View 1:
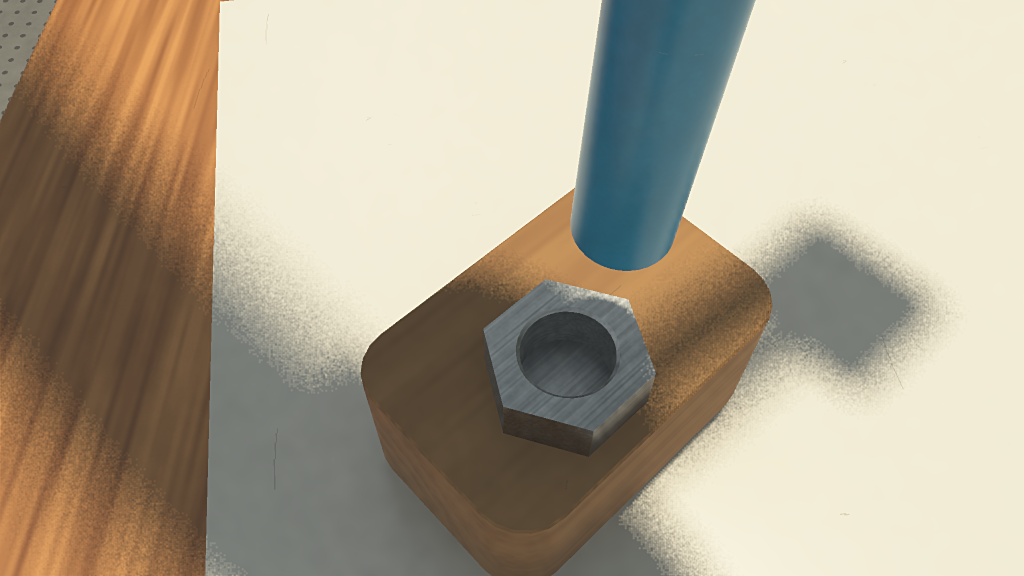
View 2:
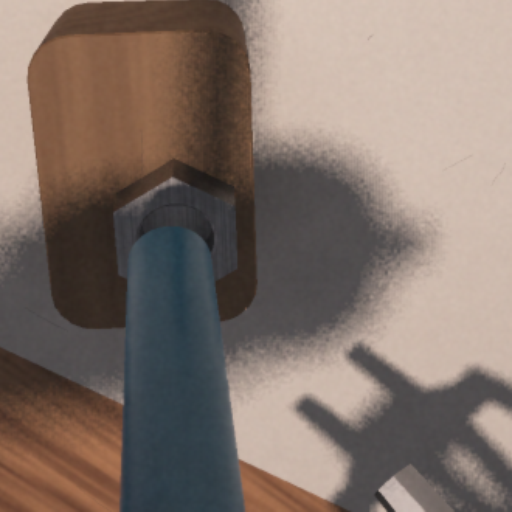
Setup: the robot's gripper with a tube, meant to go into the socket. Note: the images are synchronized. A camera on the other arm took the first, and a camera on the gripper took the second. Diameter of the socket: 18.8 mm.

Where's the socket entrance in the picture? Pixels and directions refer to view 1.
(568, 350)
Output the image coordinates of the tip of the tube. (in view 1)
(622, 225)
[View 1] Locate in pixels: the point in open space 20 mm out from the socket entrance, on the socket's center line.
(574, 294)
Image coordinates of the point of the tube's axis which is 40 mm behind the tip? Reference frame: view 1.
(664, 50)
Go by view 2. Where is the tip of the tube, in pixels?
(169, 263)
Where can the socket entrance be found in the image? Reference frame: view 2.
(176, 241)
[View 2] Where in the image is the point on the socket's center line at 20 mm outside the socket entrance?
(173, 282)
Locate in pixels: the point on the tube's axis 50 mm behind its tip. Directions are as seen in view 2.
(177, 422)
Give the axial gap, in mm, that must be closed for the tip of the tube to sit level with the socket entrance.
30.2 mm
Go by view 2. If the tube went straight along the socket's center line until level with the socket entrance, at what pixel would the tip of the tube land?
(174, 202)
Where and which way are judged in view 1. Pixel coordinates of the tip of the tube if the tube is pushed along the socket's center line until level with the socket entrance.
(605, 319)
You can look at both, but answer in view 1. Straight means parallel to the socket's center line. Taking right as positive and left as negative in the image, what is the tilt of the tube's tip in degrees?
-2°
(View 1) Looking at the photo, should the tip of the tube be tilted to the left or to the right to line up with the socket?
To the right.
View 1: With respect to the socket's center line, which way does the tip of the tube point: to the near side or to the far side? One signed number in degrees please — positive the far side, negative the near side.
+4
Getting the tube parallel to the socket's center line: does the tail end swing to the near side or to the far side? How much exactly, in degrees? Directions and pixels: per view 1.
Far side, 4°
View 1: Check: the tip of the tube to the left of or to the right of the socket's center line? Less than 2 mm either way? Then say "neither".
Right
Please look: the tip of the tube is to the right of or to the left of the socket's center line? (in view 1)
Right
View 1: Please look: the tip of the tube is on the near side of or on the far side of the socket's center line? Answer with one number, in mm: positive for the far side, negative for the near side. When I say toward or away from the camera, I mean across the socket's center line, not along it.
+8.3
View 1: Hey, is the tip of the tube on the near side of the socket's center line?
No
